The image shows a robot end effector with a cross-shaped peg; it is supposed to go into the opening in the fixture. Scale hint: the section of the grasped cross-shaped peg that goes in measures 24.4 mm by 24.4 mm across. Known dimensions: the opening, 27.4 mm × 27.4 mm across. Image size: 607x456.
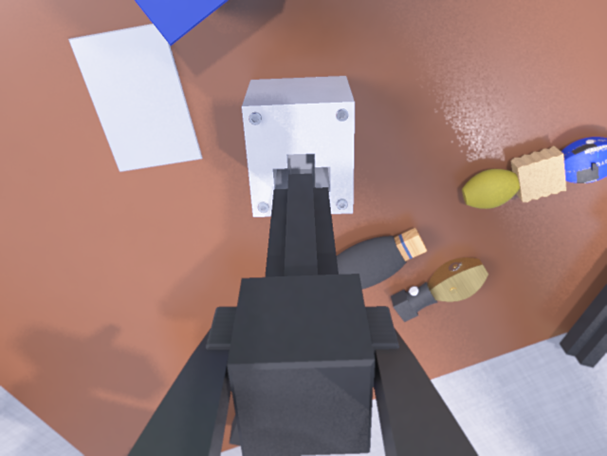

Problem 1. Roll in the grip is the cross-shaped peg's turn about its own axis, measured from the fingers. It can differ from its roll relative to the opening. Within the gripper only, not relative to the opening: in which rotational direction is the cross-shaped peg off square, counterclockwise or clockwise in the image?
Counterclockwise
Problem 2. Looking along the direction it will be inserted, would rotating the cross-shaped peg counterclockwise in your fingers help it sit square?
No
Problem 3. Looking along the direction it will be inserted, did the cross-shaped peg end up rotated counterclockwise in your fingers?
Yes
